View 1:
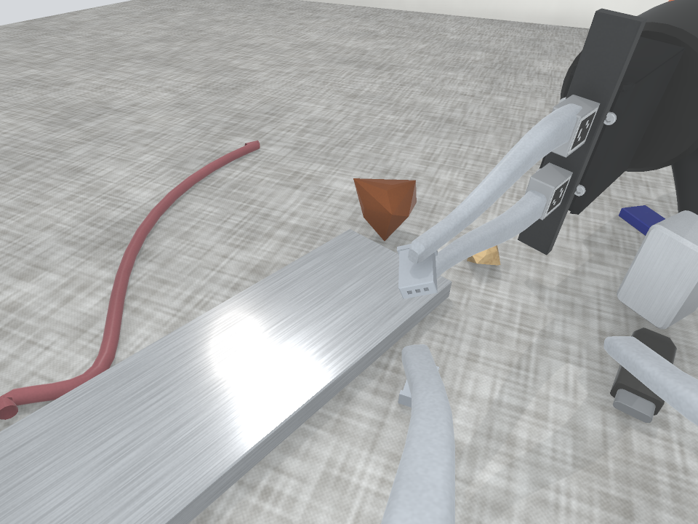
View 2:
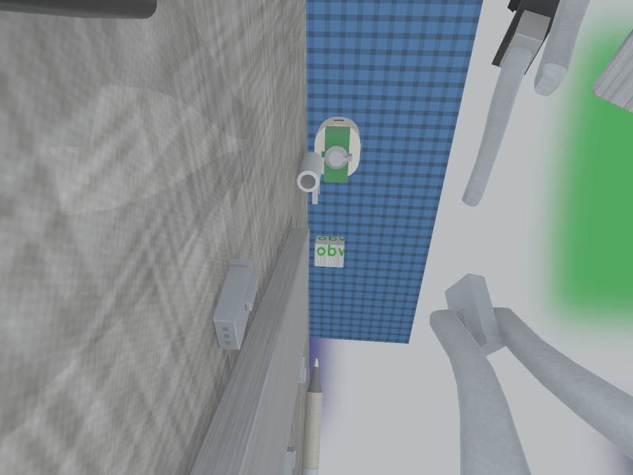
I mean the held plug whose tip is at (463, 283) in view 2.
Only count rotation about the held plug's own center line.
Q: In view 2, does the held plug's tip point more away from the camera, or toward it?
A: Away
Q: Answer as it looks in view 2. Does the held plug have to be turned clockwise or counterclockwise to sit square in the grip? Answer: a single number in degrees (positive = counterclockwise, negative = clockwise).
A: 22
